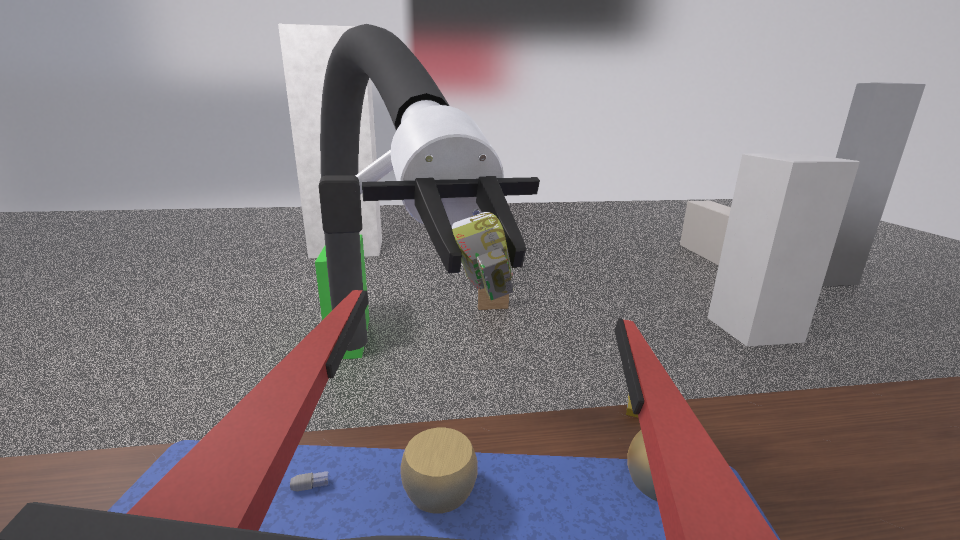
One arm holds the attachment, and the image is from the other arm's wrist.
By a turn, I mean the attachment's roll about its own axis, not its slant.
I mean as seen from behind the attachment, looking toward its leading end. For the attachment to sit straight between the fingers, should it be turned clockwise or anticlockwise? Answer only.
anticlockwise

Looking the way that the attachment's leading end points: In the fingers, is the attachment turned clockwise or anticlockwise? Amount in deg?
clockwise, 18°
